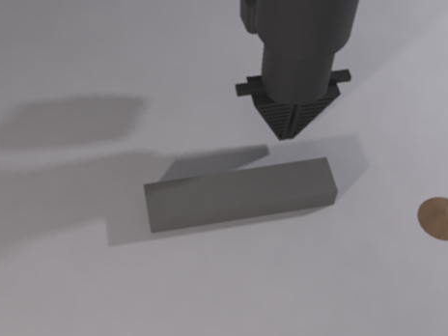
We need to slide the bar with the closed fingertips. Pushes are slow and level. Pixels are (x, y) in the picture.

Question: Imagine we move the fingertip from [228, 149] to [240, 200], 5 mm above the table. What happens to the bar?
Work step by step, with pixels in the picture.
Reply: In the picture, it goes mostly down.
The center of mass is at [240, 194]. Projected to the push's height, it's at [239, 198].
The push's line passes through the center of mass.
Pushing down, through the center of mass, slides it with almost no turn.
Answer: It slides along with almost no turn.
